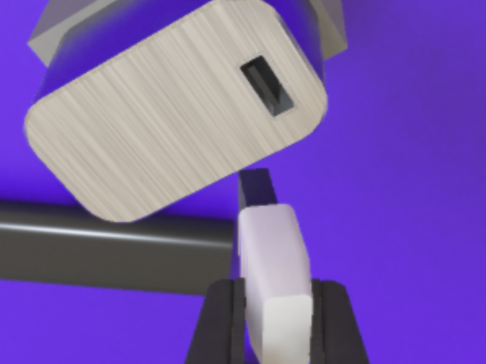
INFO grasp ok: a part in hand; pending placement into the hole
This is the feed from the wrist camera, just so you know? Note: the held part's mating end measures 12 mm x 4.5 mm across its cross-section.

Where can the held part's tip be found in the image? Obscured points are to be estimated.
(253, 201)
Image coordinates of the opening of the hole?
(267, 86)
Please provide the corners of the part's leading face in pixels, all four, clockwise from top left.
(237, 169), (268, 166), (267, 231), (238, 234)
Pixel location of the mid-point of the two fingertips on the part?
(276, 290)
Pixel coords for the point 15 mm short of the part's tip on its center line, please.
(269, 264)
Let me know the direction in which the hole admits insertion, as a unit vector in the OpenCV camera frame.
[0.00, -0.64, 0.77]
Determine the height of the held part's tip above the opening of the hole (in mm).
40.3
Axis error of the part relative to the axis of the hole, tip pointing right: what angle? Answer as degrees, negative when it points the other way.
-9.6
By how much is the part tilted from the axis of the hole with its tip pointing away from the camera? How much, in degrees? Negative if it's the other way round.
+1.8
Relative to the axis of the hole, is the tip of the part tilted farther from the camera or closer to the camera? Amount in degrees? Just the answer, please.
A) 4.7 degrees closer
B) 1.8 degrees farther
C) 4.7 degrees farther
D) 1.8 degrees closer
B
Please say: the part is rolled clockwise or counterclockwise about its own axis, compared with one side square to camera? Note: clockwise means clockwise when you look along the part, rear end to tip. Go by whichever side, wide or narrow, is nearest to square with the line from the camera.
clockwise
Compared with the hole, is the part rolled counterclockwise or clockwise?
clockwise
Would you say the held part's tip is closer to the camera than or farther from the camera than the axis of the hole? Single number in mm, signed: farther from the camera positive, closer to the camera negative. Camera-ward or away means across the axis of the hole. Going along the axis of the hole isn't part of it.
-2.8
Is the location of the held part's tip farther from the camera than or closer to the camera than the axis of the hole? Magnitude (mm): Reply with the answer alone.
2.8 mm closer
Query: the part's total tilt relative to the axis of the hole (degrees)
9.7
